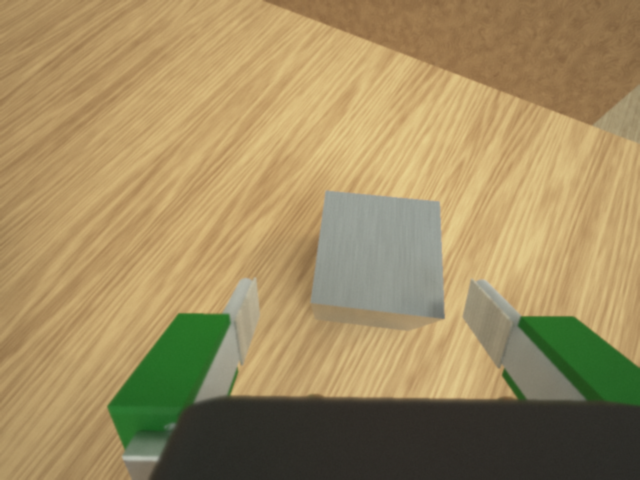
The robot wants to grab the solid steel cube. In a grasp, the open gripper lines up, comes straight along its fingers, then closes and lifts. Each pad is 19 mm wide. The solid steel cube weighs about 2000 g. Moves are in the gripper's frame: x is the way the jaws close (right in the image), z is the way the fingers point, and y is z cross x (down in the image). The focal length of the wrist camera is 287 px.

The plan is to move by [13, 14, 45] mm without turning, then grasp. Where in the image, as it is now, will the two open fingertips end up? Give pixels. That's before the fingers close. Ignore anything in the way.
[298, 273] and [448, 274]

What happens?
It swings in the fingers, since they grip too far from its center of mass.

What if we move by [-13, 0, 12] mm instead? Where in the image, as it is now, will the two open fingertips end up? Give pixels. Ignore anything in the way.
[237, 282] and [426, 283]

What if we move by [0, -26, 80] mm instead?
[281, 193] and [417, 193]

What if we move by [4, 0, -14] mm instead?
[260, 317] and [493, 319]

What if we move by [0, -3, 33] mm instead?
[271, 256] and [438, 257]

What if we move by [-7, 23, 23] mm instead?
[259, 309] and [425, 310]

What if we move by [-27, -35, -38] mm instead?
[110, 264] and [452, 266]

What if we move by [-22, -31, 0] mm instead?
[194, 229] and [422, 229]

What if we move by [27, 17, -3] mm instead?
[322, 335] and [526, 337]
